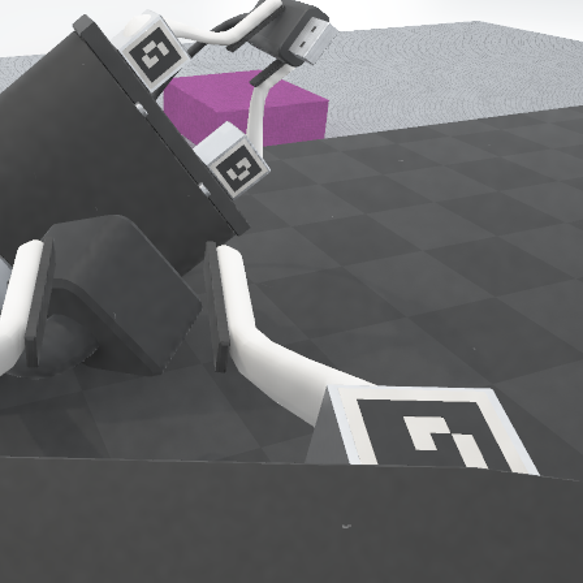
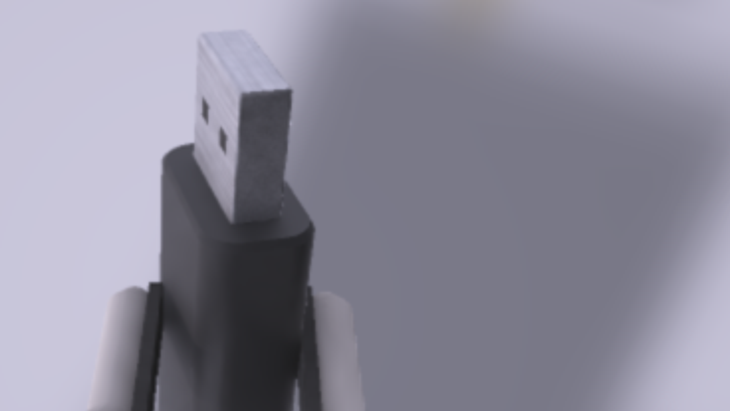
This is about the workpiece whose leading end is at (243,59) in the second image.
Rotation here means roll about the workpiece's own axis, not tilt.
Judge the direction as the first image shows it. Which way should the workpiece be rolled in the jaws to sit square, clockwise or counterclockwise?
Clockwise

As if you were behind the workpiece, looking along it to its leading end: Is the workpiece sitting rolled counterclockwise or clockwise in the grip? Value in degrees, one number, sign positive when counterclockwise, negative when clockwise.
-17.9

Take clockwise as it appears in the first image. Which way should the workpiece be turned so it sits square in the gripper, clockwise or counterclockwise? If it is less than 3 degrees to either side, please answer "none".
Clockwise
